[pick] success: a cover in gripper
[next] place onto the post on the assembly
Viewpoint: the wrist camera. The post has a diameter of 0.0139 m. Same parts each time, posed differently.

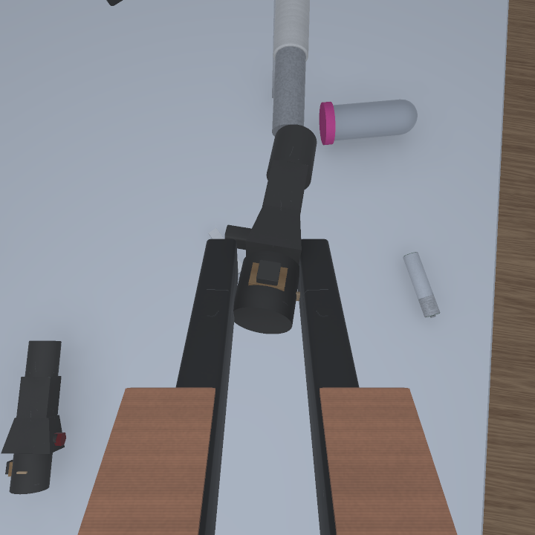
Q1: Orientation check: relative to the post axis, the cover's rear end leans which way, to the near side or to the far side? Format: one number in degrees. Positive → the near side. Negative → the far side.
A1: 19
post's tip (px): (287, 132)
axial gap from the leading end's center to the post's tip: 3.7 mm

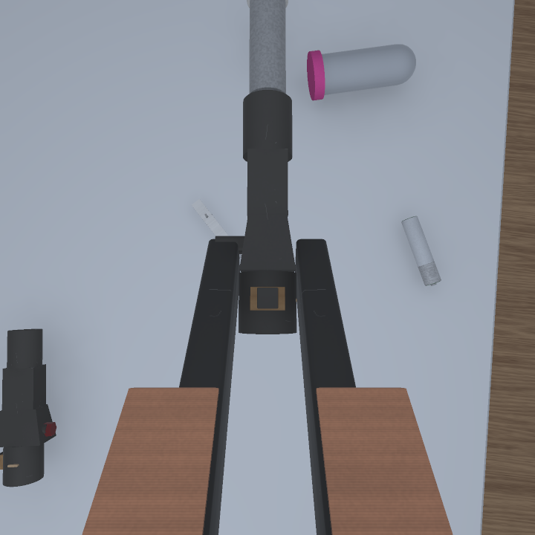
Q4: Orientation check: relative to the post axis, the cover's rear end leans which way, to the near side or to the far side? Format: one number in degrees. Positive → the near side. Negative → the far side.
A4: 0
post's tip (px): (267, 96)
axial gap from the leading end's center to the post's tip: 2.0 mm

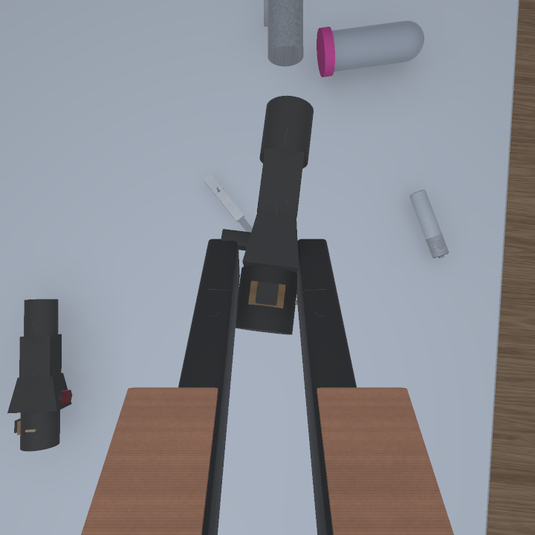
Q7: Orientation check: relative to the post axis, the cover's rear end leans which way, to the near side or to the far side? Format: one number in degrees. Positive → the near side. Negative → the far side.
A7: 5
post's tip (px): (285, 56)
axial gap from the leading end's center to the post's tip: 20.4 mm

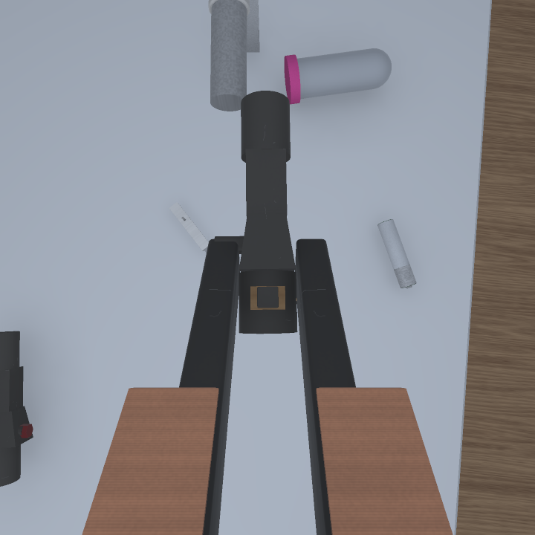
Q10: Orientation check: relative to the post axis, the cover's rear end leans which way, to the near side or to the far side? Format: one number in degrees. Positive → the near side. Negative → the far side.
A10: 1
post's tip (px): (228, 103)
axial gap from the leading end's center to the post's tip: 0.3 mm

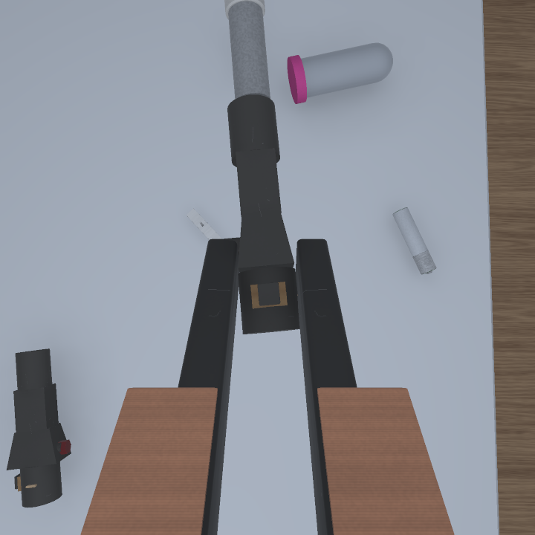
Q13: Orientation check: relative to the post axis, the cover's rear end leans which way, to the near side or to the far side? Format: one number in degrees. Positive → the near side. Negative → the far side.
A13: 3
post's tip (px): (253, 102)
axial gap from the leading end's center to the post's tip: 2.9 mm

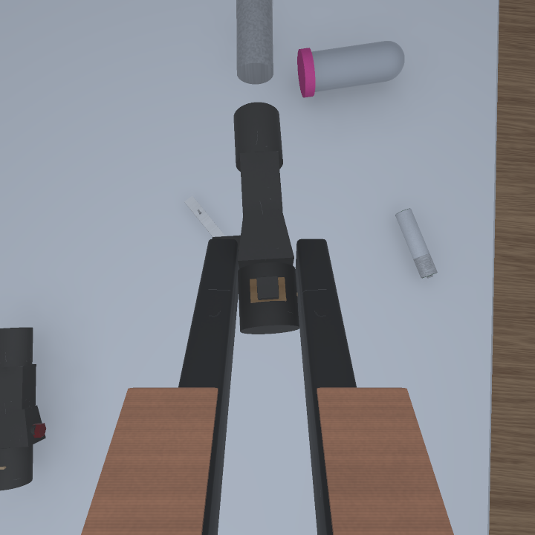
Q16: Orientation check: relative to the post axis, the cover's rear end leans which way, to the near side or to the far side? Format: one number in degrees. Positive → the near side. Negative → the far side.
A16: 8
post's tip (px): (255, 74)
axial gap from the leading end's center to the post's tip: 10.8 mm

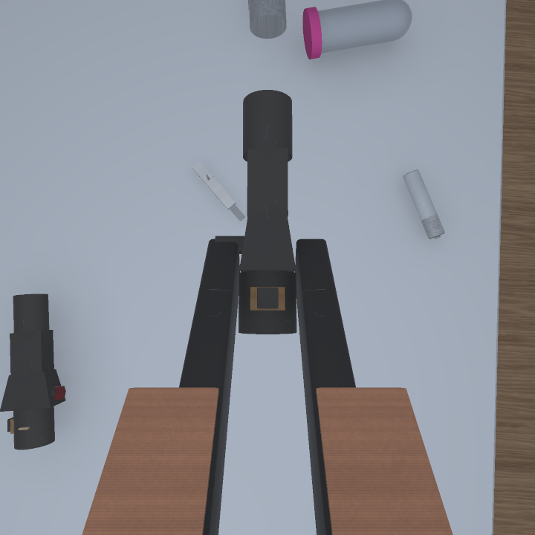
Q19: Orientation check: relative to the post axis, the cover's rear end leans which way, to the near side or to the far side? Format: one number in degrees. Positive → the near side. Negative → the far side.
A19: 0
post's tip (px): (268, 27)
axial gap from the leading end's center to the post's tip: 27.9 mm

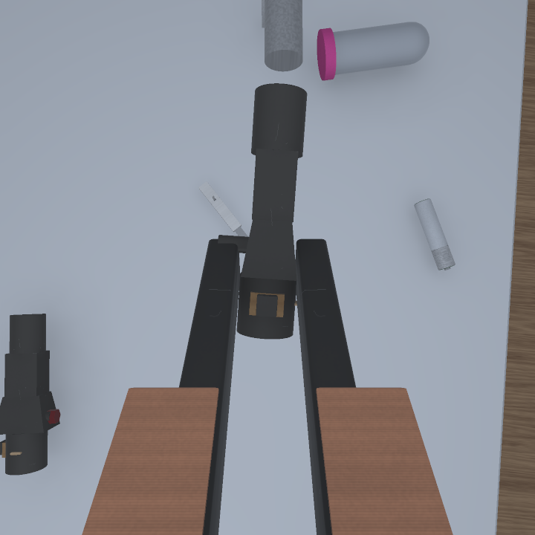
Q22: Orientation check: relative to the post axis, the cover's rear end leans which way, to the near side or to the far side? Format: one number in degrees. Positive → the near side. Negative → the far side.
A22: -10
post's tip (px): (283, 61)
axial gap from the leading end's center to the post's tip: 12.8 mm
